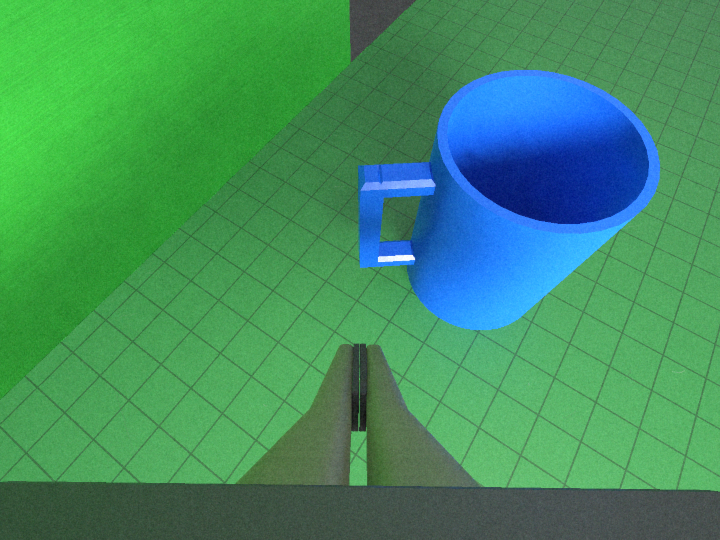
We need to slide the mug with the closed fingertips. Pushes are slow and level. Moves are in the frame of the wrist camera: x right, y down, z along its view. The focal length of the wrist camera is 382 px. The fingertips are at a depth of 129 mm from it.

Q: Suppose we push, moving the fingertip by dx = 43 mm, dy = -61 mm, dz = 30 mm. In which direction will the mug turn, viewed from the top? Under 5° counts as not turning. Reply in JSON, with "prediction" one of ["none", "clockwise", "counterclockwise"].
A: {"prediction": "clockwise"}

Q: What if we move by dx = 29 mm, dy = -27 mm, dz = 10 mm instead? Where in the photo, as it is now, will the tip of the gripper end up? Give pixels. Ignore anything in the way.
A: [440, 280]

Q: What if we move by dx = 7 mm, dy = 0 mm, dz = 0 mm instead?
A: [379, 360]

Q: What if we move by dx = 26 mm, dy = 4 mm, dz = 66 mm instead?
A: [411, 337]

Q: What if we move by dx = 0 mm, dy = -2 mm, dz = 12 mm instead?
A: [359, 346]
